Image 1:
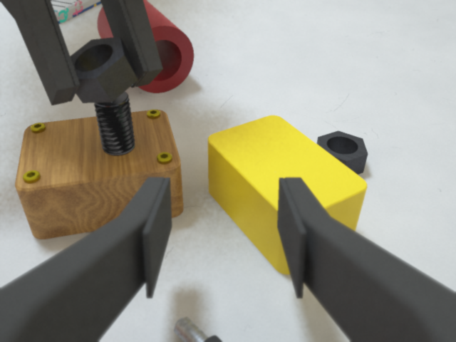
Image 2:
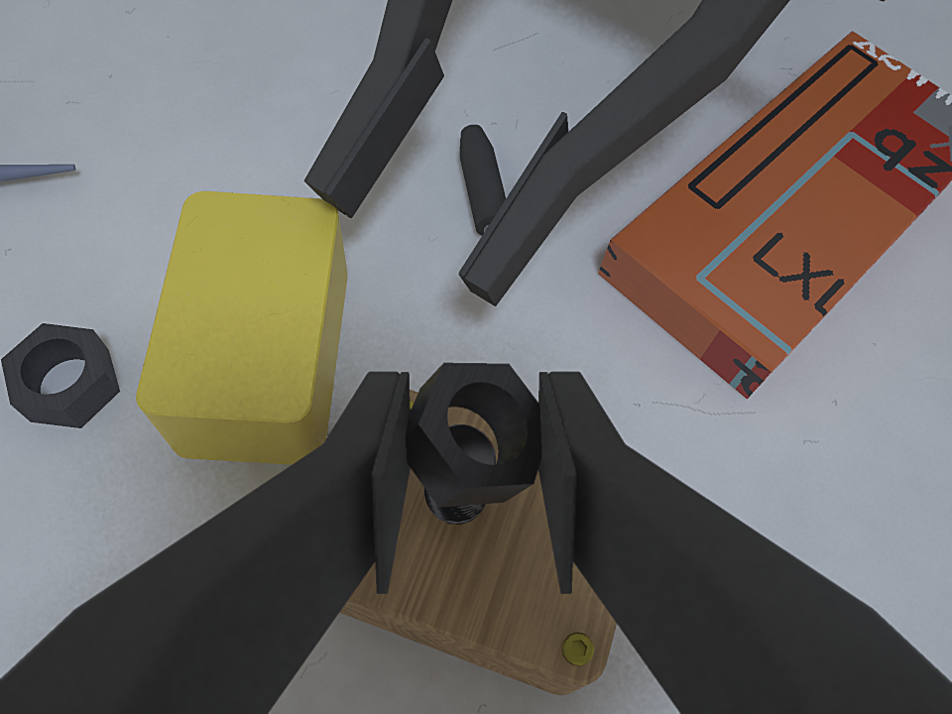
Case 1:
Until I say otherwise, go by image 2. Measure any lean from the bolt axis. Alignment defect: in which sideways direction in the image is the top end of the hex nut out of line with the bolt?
Right
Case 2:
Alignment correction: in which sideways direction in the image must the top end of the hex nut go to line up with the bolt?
Left
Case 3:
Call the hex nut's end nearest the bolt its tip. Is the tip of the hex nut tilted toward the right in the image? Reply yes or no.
no
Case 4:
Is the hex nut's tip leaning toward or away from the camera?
It's leaning toward the camera.
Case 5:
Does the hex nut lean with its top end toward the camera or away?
away
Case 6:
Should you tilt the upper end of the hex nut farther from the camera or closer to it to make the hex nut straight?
closer
